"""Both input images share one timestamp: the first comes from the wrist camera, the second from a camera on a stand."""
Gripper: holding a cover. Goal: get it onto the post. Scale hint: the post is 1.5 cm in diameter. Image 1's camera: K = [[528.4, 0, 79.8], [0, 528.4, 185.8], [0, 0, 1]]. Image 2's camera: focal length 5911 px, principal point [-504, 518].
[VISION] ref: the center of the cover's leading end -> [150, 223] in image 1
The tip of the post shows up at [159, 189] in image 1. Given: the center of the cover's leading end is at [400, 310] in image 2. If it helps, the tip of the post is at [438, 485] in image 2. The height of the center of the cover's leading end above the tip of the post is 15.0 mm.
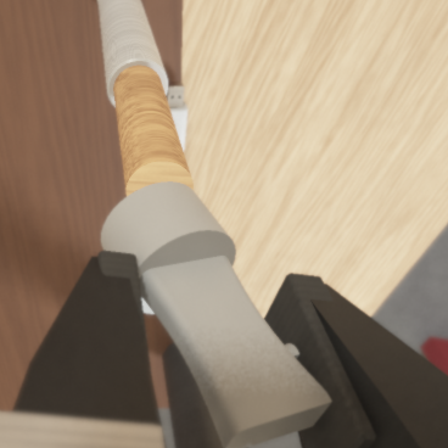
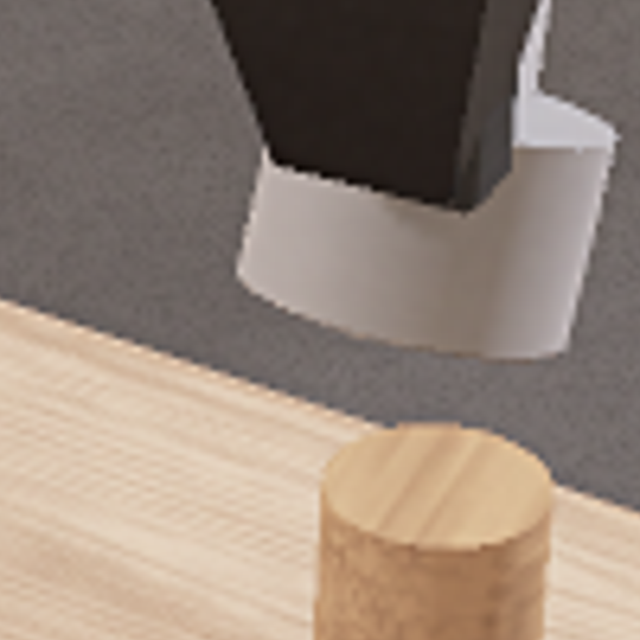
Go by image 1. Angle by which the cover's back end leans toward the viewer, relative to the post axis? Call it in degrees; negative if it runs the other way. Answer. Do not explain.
-10
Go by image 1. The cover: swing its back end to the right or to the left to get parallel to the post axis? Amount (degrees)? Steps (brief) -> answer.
Leading end at [150, 223]
30 mm back along its center line: [232, 350]
If it were straight, that would be at [172, 348]
The difference has a component of 59.7 px to the right
At about 6.63 px/mm, that's 59.7 / 6.63 = 9.0 mm
Its back end leans asin(9.0 / 30) = 17° that way, so its leading end points to the left
So: 17° left
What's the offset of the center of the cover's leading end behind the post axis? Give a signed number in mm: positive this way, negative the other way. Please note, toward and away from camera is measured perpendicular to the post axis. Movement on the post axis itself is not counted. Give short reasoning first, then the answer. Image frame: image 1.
Image 1: leading end at [150, 223], post at [159, 189]
Image 2: leading end at [400, 310], post at [438, 485]
Let g be the gap along the axis, d the offset away from image 1's camera, and s the offset to the right in image 1
s ≈ -3.3 mm
In image 1 it looks 6.1 mm out along the axis: 0.58 g + 0.81 d + 0.02 s = 6.1
In image 2 it looks 10.9 mm out along the axis: 0.85 g + 0.01 d + 0.53 s = 10.9
Solving: g = 14.9 mm, d = -3.1 mm
So: -3.1
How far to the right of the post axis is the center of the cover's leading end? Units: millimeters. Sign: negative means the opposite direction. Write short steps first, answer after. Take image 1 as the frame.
Leading end at [150, 223], post at [159, 189]
Gap along the axis ≈ 15.0 mm
Pushed straight on, it lands at [142, 181]
Its miss has a component of 14.8 px to the left
Scale that way ≈ 4.55 px/mm
Offset = 14.8 / 4.55 = 3.3 mm
So: -3.3
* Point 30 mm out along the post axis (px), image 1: [180, 286]
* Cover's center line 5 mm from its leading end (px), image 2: [418, 234]
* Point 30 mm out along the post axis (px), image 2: [466, 79]
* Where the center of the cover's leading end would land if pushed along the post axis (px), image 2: [387, 509]
